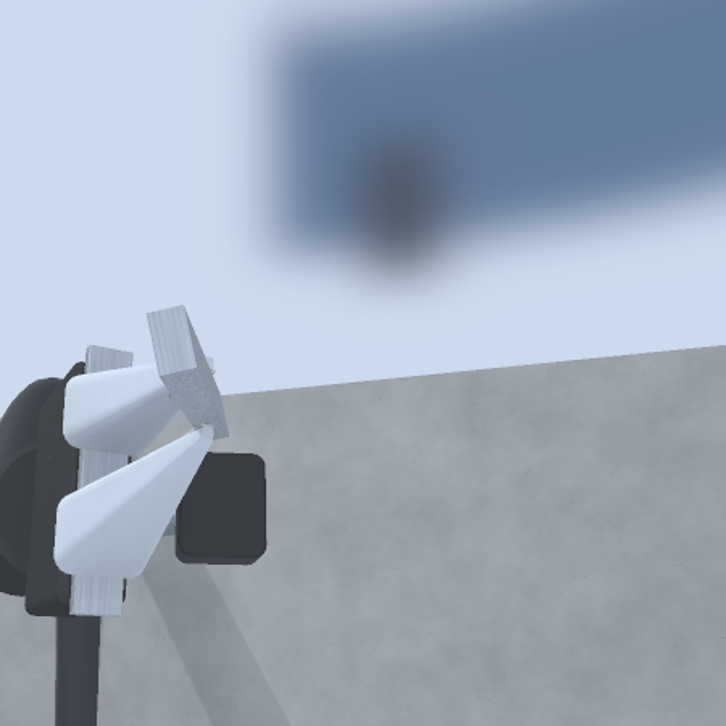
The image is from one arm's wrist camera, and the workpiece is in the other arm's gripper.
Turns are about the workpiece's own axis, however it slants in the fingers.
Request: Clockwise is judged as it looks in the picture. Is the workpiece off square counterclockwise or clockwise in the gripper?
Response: counterclockwise

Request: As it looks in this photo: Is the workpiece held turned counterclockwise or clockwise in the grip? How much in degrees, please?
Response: 12 deg counterclockwise

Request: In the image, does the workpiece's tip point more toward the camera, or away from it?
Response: toward

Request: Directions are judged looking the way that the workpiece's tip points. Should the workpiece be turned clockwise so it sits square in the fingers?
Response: no
